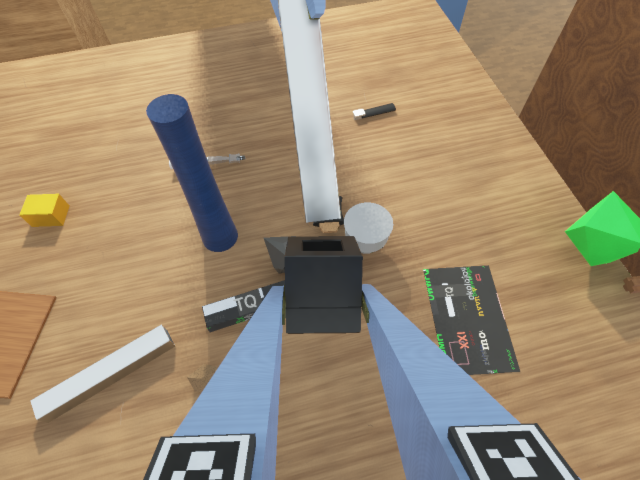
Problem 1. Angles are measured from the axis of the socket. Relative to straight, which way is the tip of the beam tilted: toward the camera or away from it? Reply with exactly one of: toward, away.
toward

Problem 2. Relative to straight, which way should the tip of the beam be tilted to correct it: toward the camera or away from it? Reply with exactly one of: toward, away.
away

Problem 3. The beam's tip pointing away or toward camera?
toward

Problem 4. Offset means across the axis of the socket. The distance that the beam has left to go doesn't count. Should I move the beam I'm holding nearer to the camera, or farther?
I should move it nearer.

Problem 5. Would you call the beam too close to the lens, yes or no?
No

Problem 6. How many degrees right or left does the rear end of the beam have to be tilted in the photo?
6.6° right.

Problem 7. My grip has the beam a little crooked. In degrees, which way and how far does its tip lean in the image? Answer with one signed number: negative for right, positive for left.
-6.6°

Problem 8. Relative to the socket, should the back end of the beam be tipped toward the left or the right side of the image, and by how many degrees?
Toward the right side, 6.6 degrees
